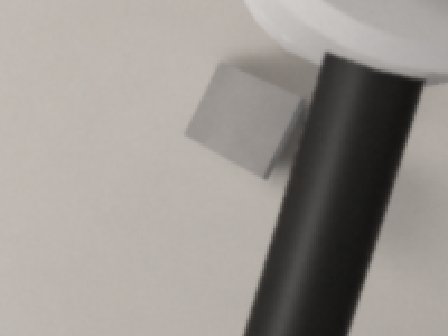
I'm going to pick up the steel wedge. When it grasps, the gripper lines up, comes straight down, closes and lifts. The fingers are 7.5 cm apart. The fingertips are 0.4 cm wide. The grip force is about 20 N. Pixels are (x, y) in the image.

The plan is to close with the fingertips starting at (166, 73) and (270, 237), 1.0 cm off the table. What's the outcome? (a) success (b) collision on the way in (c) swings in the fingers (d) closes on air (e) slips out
e
